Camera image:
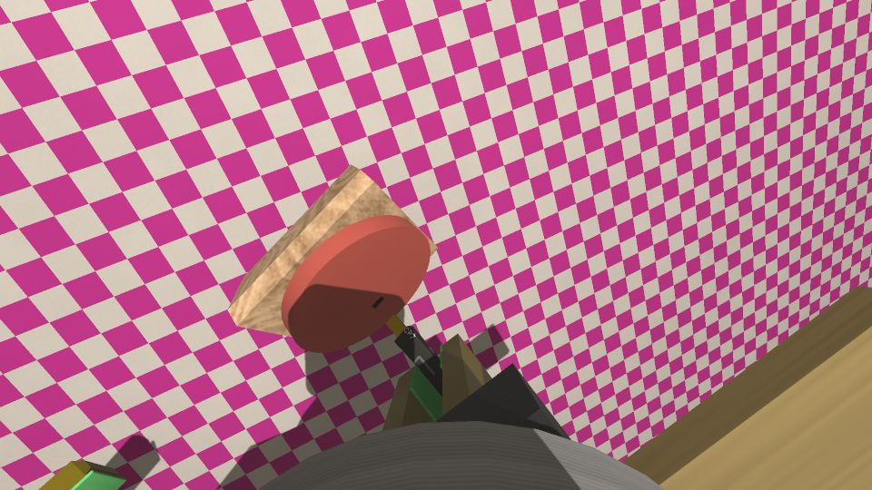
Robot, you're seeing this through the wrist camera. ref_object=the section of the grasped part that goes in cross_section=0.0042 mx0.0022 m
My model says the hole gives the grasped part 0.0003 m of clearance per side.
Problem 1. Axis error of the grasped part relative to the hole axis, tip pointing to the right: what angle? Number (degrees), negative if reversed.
0

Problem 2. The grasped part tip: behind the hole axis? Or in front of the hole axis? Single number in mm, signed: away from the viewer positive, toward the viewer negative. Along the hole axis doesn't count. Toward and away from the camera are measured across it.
-2

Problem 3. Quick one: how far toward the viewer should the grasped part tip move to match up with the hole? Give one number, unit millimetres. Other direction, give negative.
-2

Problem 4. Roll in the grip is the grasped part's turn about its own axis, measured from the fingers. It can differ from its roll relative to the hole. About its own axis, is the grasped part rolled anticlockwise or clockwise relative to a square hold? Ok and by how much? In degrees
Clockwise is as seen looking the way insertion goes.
Can't tell exactly from this view: probably between 6° clockwise and 32° anticlockwise. A closer look or another angle would help.

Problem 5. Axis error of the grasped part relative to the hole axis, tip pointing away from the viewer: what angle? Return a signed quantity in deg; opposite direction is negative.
-1

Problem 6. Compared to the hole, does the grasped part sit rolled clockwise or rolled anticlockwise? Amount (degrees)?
Hard to tell from this view: probably between 2° clockwise and 37° anticlockwise. A closer look or another angle would help.
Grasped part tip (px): (391, 319)
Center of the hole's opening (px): (378, 302)
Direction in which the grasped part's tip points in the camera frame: [-0.65, -0.59, 0.47]
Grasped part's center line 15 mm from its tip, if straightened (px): (417, 349)
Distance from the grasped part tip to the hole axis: 2 mm
